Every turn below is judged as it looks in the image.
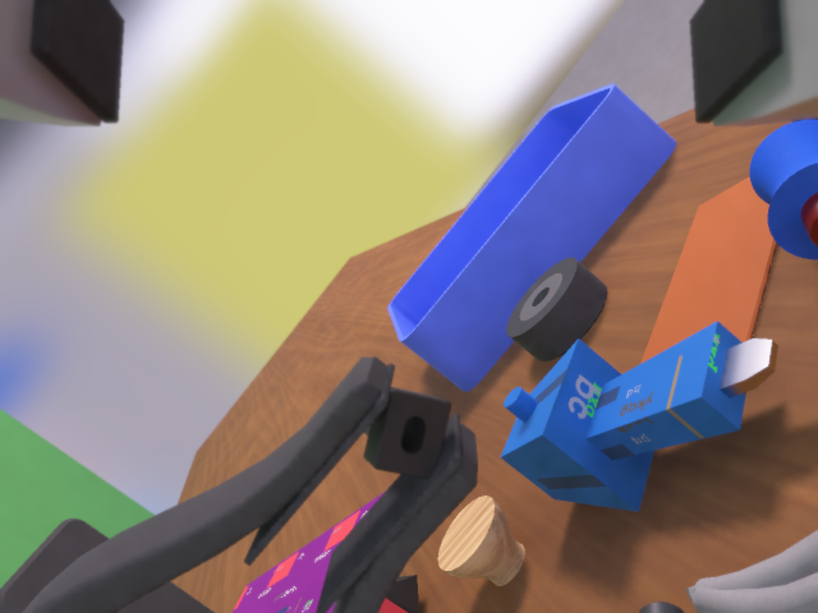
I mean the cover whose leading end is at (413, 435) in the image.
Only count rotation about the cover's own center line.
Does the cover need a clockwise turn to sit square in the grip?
yes
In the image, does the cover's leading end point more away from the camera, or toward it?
toward
